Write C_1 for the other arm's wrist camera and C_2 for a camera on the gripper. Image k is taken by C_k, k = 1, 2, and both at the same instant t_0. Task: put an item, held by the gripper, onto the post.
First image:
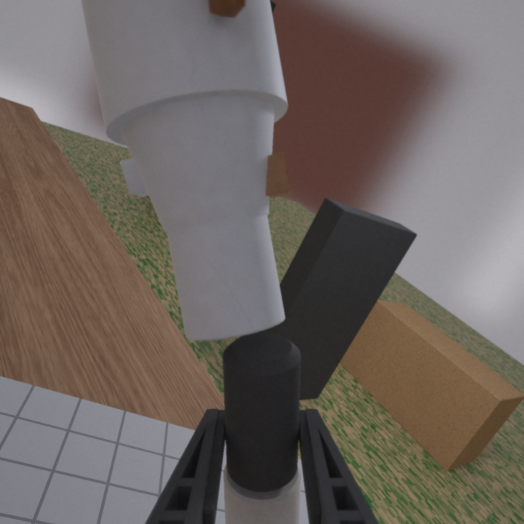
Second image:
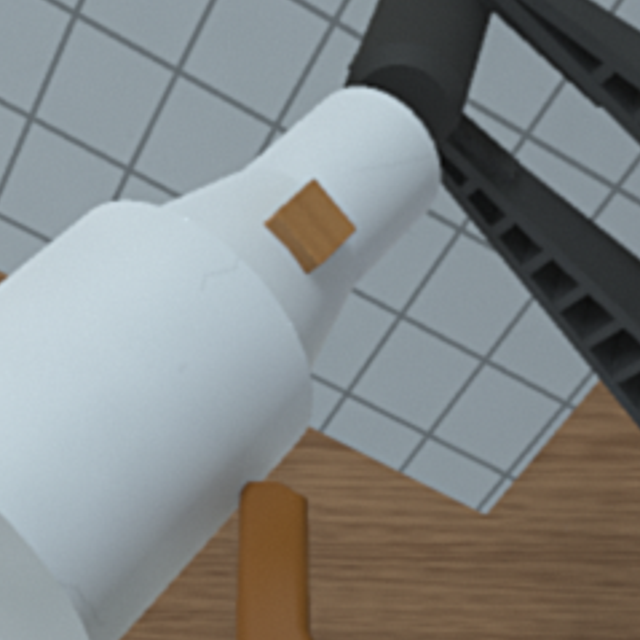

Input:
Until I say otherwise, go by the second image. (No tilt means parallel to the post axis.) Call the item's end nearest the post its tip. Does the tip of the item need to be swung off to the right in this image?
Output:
No.
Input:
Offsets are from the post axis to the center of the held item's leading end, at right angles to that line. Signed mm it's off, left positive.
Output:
1 mm
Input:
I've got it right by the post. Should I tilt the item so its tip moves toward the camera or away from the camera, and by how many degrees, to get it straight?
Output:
Tip away from the camera, 3°
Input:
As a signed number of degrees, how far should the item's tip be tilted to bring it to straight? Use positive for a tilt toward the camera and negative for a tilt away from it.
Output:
-3°
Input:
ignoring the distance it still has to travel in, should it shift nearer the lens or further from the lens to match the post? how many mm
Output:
nearer the lens, 5 mm
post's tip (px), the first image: x=261, y=346
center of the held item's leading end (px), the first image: x=235, y=327
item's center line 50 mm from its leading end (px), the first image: x=193, y=91
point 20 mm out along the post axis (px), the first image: x=261, y=258
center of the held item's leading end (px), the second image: x=374, y=157
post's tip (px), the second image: x=400, y=107
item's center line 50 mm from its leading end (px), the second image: x=150, y=370
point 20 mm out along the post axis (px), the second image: x=368, y=197
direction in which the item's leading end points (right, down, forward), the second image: [0.61, -0.64, 0.46]
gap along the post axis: 5 mm
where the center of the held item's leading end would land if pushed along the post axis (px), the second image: x=381, y=136
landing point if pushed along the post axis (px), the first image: x=236, y=348
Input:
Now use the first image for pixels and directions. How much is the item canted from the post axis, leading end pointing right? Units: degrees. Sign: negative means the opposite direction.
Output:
9
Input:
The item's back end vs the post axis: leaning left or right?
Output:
left
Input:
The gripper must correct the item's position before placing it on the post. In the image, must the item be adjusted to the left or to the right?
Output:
To the right
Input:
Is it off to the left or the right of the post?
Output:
left
